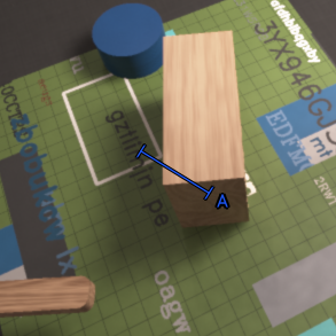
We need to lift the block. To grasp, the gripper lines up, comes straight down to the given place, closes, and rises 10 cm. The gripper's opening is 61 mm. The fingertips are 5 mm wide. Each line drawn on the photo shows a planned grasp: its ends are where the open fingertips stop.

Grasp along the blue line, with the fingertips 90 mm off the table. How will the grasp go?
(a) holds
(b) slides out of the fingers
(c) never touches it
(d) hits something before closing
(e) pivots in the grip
c
